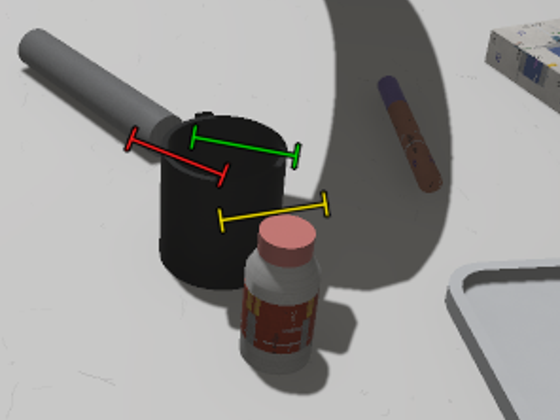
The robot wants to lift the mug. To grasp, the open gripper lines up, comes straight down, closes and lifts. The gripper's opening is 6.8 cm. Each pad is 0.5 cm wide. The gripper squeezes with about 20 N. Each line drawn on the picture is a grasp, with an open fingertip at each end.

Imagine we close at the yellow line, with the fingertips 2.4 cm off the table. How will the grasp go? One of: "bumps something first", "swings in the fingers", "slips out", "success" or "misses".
success
